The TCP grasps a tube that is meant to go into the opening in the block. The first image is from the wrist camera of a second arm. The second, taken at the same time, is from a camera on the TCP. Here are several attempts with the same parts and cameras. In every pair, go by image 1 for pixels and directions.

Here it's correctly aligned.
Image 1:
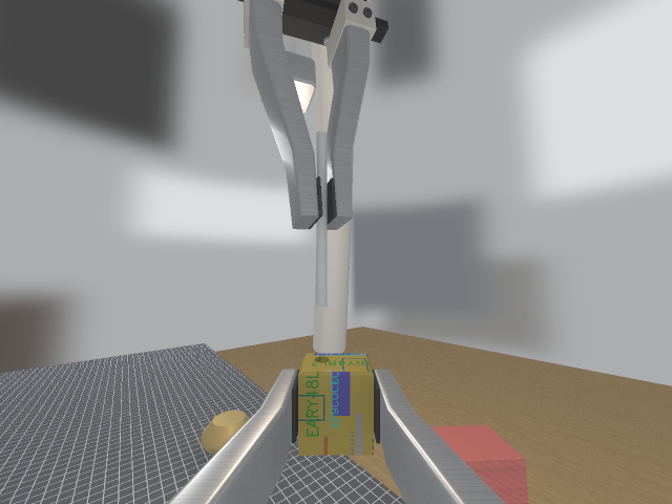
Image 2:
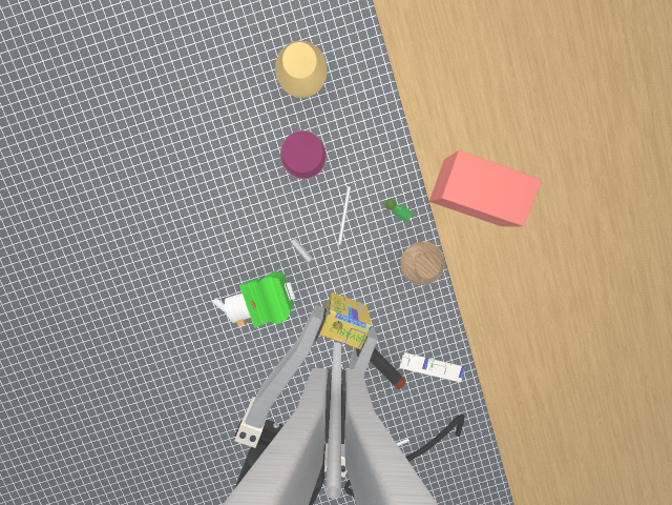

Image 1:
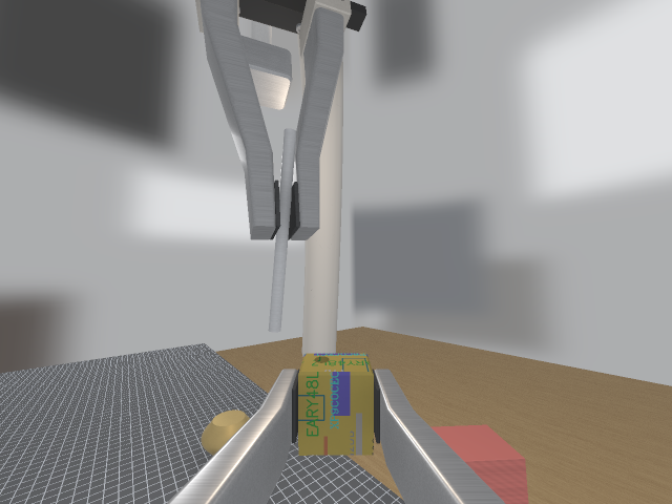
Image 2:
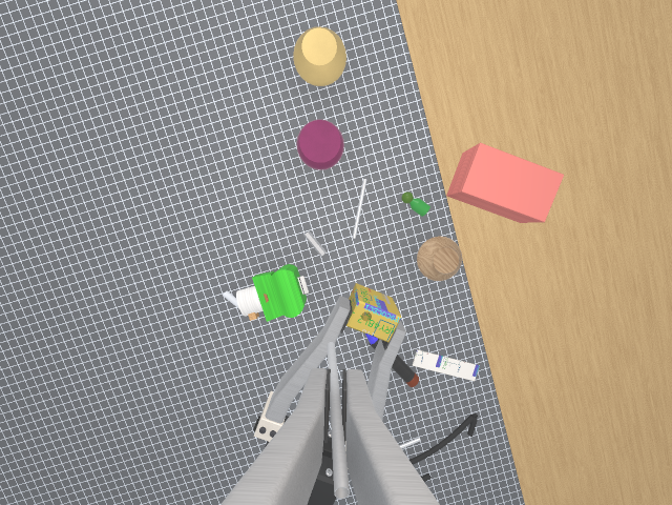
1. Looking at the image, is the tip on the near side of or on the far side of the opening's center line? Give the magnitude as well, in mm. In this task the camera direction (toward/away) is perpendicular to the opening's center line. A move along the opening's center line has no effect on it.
14.7 mm to the near side
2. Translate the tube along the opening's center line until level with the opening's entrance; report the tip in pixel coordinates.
(275, 379)
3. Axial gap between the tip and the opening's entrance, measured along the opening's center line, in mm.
19.4 mm

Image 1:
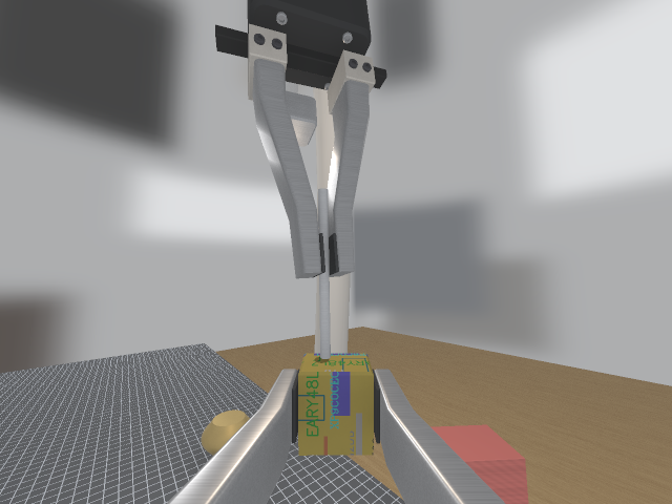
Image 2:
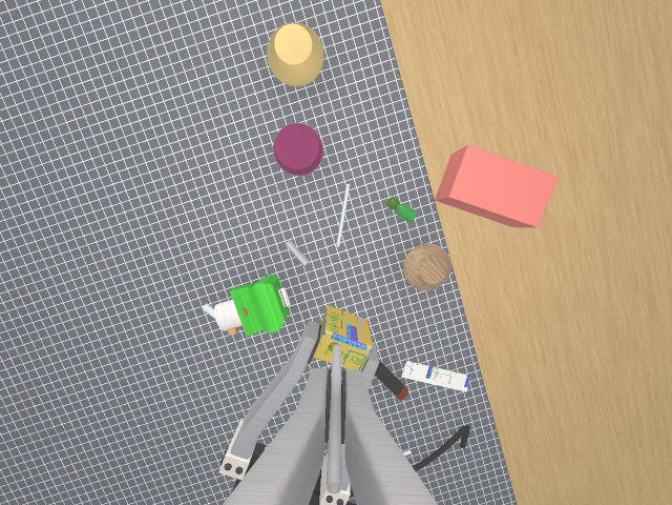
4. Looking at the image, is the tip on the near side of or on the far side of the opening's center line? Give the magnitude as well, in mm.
0.4 mm to the far side
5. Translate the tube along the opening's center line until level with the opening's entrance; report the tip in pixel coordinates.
(325, 359)
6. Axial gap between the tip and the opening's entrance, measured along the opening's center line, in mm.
0.9 mm
